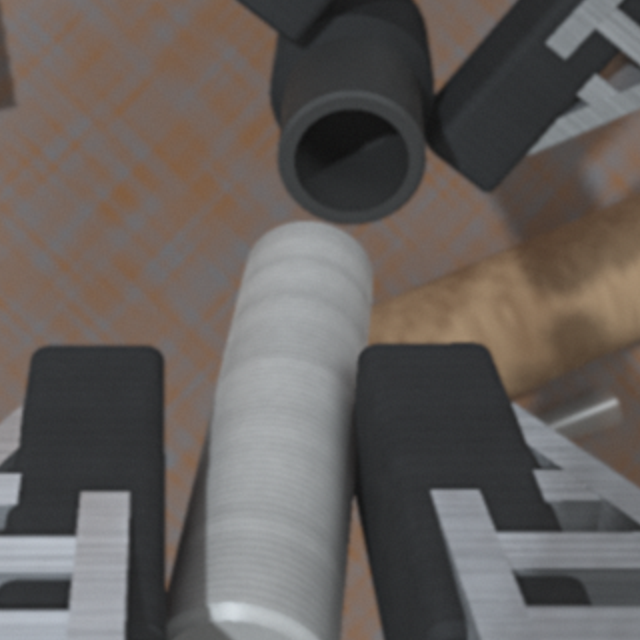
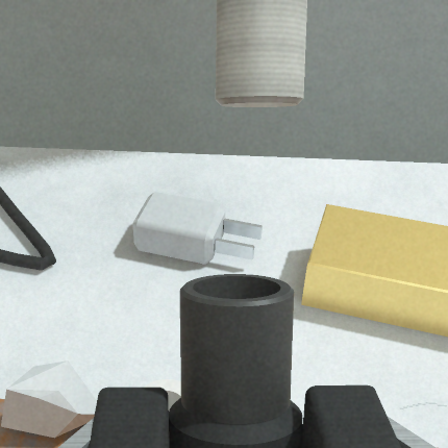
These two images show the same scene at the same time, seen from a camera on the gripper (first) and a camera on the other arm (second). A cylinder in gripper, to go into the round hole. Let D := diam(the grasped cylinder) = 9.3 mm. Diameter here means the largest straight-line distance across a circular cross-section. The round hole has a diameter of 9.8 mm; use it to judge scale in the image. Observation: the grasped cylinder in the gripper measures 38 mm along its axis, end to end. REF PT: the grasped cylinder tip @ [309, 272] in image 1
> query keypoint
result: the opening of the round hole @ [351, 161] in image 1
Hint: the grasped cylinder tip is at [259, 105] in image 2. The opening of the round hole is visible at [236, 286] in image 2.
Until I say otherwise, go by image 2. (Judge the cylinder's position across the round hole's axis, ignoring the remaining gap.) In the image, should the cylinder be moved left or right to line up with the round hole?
Left
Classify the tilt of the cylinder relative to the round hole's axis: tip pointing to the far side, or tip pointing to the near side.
Near side
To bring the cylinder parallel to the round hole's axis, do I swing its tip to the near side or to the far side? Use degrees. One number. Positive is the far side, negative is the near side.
4
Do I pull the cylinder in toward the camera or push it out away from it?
Pull it in toward the camera, 2 mm.
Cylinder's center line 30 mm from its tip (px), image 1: [260, 568]
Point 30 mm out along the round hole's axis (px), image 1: [350, 353]
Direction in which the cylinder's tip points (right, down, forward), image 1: [0.18, -0.49, 0.85]
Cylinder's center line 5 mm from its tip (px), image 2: [260, 55]
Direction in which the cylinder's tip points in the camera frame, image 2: [0.00, 0.98, 0.22]
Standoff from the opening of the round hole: 19 mm
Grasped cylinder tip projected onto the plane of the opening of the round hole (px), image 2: [255, 282]
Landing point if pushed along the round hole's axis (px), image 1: [316, 160]
